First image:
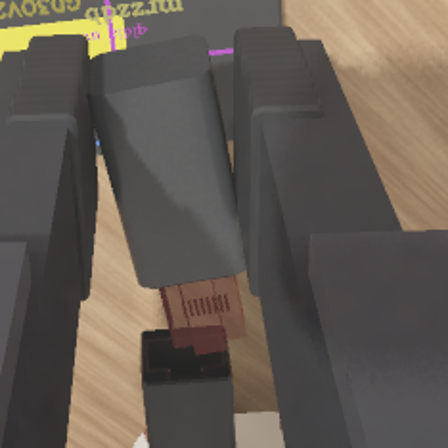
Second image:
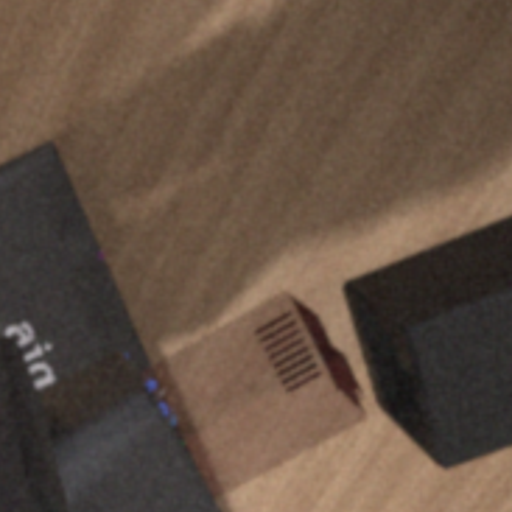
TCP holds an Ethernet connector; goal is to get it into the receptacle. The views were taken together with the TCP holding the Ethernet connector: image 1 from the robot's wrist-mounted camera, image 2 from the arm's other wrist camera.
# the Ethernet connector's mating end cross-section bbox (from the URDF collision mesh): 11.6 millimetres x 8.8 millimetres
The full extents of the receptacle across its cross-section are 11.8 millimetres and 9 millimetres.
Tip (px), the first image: x=209, y=329
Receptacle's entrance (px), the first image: x=184, y=352
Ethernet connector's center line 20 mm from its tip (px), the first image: x=186, y=232
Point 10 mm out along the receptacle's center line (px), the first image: x=180, y=303
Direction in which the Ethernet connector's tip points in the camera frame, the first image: [0.22, 0.84, 0.50]
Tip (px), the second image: x=327, y=352
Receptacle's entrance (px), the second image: x=389, y=373
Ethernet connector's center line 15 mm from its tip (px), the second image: x=174, y=436
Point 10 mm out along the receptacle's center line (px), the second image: x=278, y=415
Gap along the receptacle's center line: 4 mm
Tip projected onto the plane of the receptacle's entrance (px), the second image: x=377, y=333
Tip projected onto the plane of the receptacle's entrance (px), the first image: x=210, y=351
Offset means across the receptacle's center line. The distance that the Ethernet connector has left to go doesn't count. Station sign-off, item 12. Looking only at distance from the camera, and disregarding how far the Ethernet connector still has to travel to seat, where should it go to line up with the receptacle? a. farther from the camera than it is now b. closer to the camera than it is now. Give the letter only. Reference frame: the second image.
a
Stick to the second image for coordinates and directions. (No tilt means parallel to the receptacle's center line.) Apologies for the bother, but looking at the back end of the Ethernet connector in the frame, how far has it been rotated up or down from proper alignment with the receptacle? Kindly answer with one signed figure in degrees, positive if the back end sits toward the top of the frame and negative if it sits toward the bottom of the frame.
-8°
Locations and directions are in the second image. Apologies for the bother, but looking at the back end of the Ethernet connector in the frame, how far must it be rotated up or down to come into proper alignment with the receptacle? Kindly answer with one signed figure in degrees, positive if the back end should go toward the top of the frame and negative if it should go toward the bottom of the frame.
+8°
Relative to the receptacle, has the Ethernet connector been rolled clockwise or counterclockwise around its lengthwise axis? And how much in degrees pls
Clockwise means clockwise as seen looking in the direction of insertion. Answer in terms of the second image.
1° clockwise
